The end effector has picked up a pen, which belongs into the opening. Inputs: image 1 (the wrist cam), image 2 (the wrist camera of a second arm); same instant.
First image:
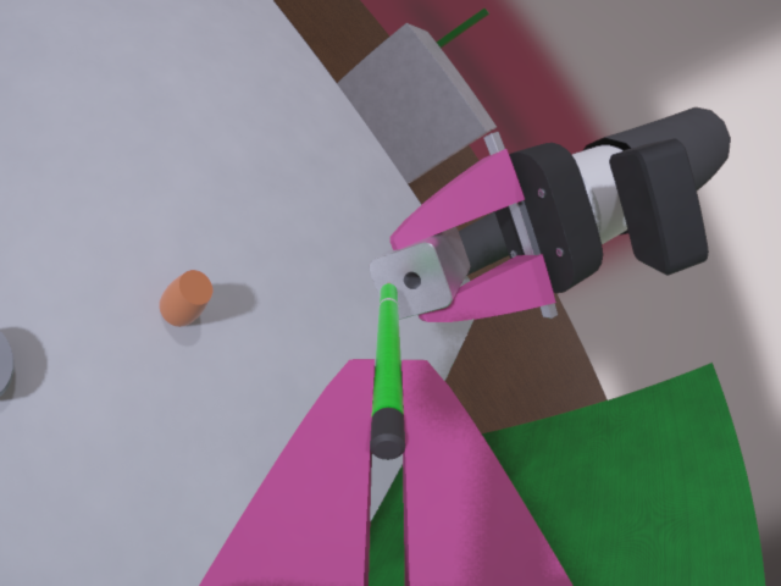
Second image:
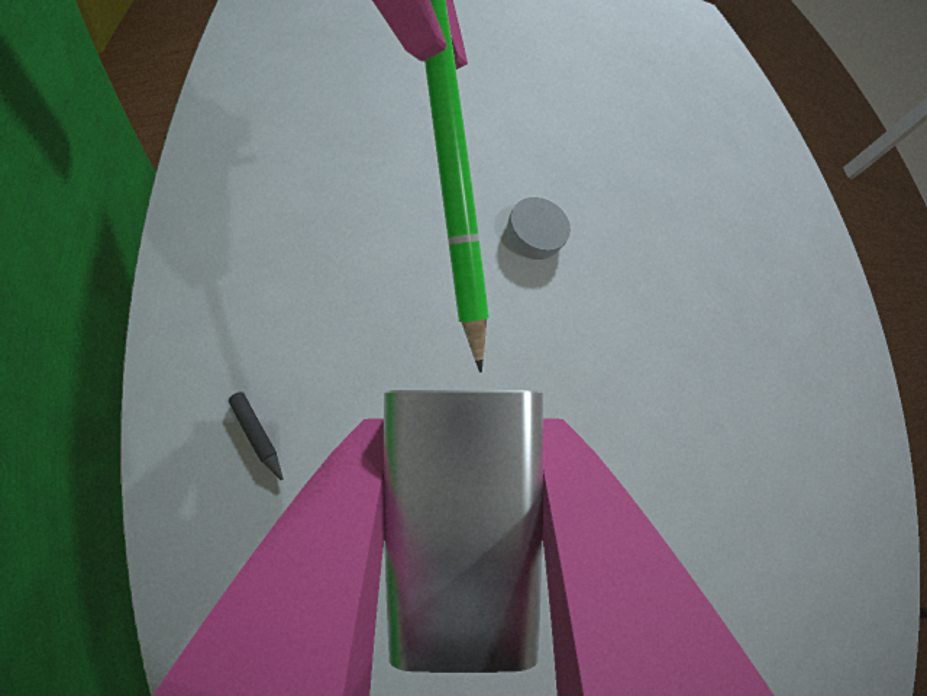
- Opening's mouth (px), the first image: [412, 280]
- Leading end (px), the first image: [388, 282]
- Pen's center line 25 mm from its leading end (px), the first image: [388, 301]
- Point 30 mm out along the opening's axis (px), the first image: [391, 301]
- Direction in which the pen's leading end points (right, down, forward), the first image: [0.00, -0.33, 0.94]
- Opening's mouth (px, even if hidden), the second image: [466, 394]
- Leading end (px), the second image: [480, 372]
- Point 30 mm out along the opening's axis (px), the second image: [466, 265]
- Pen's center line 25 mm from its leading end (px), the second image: [467, 269]
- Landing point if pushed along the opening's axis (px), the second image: [480, 395]
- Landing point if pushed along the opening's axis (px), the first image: [393, 279]

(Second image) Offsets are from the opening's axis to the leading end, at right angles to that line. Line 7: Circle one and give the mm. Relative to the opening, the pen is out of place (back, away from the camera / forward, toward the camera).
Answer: Back, away from the camera, 9.0 mm

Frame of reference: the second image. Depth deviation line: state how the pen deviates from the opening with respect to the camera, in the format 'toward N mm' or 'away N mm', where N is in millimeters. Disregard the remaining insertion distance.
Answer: away 9.0 mm

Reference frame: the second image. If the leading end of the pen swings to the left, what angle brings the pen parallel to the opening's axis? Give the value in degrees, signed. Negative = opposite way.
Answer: 7.0

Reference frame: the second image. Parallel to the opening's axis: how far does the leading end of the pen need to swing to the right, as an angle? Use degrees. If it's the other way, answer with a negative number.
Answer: -7.0

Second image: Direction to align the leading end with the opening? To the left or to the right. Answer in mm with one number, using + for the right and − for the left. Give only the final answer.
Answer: -3.3

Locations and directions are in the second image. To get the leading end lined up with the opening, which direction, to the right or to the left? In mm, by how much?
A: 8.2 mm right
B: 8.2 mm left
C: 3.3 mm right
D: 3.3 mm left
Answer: D

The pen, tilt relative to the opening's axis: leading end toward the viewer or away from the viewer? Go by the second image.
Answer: Away

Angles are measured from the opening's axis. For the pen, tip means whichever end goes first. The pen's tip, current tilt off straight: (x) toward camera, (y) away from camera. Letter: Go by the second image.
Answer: y
